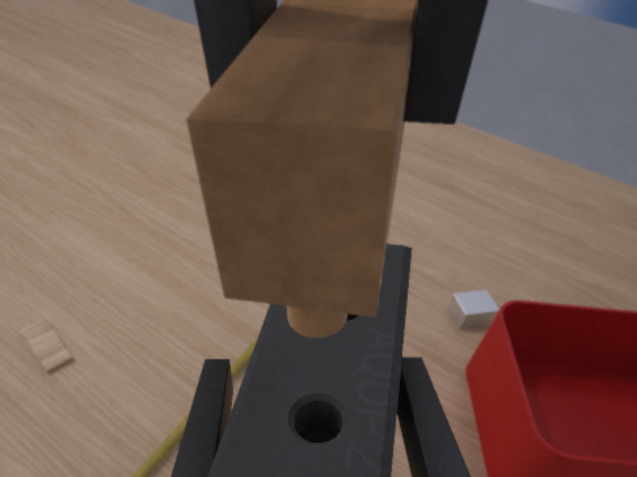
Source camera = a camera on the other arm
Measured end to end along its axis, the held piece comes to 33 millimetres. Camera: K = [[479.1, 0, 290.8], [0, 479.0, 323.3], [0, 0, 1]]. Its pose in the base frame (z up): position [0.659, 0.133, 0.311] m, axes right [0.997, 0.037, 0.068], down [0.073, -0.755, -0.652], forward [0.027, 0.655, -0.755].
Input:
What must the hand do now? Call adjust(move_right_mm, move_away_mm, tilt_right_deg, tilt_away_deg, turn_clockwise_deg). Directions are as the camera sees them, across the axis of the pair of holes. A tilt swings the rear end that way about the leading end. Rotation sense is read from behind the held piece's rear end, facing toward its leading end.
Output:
adjust(0.0, 0.0, 0, 0, 0)

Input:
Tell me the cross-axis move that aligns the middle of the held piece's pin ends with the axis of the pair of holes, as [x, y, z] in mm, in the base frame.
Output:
[0.0, 0.0, 0.0]

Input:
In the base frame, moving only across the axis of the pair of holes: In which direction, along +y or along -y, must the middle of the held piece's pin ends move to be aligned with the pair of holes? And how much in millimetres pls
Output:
0.0 mm

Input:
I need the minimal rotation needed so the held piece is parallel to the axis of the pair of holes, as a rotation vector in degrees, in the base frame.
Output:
[0, 0, 0]

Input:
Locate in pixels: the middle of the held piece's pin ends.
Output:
(334, 252)

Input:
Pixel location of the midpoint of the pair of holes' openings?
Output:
(331, 354)

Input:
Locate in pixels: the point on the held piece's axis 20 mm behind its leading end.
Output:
(337, 130)

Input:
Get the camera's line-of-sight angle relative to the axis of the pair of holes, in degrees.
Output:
39

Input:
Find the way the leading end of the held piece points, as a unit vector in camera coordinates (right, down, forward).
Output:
[0.05, 0.68, 0.73]

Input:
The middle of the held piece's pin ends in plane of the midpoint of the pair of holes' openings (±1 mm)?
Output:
no

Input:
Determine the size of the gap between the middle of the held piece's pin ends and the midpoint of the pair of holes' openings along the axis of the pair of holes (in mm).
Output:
26.3

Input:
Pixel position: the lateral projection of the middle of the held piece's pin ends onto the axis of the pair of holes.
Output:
(334, 252)

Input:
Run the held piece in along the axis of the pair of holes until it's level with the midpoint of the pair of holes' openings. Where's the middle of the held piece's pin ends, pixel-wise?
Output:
(331, 355)

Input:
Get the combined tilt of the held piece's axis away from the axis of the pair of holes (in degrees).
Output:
0
